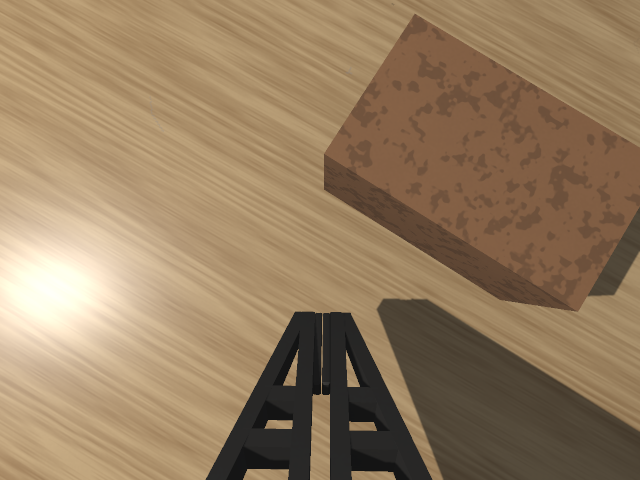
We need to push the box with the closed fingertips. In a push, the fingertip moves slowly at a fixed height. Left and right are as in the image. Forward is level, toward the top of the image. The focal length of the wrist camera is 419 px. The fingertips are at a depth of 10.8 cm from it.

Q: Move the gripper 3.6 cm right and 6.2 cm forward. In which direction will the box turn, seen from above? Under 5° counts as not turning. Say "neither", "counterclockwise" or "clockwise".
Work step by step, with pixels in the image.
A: The push goes from [322, 318] to [456, 83].
In the image, it goes mostly up.
The center of mass is at [463, 178]. Projected to the push's height, it's at [479, 168].
The push's line passes left of the center of mass.
Pushing up, left of the center of mass, turns it clockwise.
Answer: clockwise

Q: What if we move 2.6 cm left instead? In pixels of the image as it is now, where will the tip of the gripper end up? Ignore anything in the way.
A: [220, 318]

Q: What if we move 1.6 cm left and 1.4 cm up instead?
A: [248, 324]

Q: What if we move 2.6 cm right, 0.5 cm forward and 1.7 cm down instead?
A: [408, 294]

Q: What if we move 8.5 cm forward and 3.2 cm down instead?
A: [322, 63]
